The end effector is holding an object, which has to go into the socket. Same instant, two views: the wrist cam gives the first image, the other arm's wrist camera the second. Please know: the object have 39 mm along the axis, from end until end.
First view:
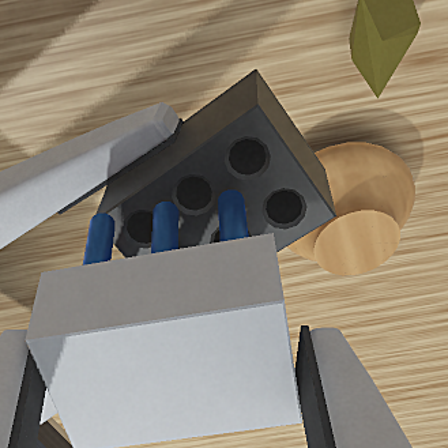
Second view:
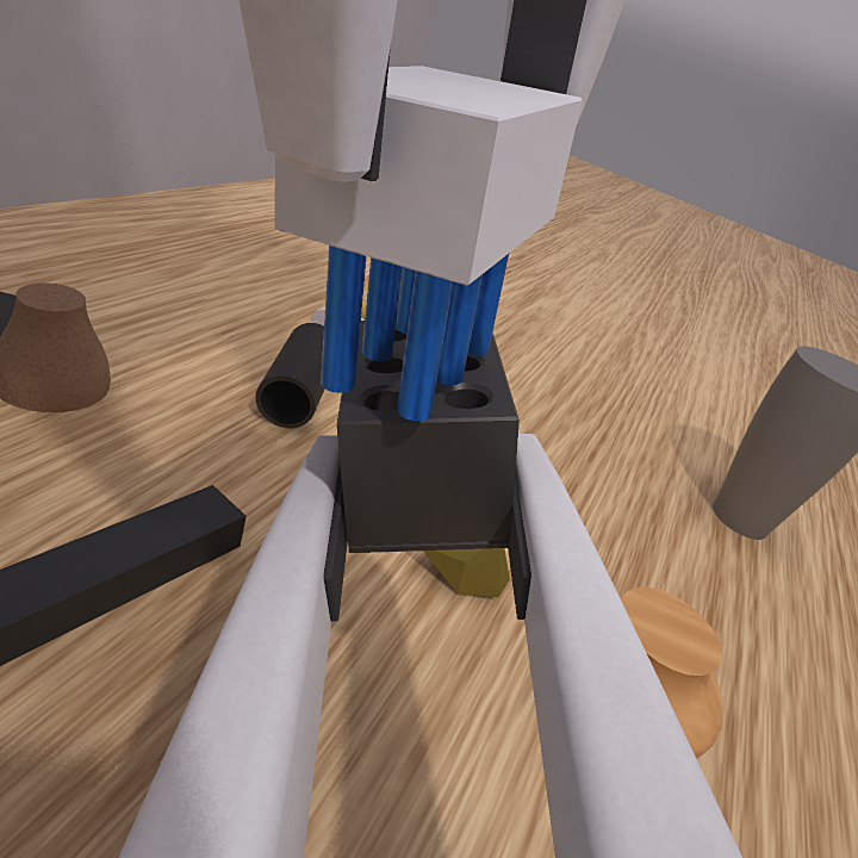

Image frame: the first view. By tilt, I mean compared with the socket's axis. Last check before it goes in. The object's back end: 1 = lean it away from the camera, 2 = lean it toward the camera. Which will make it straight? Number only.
2
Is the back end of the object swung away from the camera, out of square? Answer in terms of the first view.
Yes
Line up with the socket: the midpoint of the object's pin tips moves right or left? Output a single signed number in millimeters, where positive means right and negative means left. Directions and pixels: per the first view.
7
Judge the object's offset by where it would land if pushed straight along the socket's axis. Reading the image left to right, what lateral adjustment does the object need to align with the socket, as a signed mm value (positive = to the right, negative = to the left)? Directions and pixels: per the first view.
+7 mm
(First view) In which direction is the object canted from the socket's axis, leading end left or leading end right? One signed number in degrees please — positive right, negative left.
-4.7
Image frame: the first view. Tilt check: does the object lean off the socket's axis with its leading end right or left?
left
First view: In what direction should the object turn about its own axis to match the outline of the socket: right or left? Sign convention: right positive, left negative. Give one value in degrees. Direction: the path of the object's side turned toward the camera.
-25.9
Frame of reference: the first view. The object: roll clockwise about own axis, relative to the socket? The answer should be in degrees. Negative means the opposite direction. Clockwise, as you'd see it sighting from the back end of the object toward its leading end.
25.9
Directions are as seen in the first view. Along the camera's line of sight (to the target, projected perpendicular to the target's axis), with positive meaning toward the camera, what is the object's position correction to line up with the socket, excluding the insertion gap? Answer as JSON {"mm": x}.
{"mm": 4}
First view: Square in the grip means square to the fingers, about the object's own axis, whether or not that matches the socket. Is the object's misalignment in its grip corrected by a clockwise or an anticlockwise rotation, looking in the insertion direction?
Clockwise
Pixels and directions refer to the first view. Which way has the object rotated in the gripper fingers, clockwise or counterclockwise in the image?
Counterclockwise
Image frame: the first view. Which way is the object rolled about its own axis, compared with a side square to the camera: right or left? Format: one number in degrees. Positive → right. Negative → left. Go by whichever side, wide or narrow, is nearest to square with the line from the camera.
-12.8
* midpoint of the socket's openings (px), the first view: [212, 219]
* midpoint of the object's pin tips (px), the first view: [172, 239]
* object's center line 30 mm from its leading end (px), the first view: [170, 345]
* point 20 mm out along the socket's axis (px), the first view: [208, 269]
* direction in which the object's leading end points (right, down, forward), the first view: [0.02, -0.65, 0.76]
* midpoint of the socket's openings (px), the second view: [424, 361]
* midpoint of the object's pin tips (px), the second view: [411, 365]
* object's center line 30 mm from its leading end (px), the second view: [440, 160]
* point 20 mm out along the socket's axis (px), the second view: [422, 240]
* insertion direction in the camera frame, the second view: [0.01, 0.85, 0.53]
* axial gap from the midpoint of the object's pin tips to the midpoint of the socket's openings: 3 mm
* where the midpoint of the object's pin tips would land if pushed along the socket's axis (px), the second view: [412, 383]
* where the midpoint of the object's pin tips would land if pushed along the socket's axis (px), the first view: [174, 232]
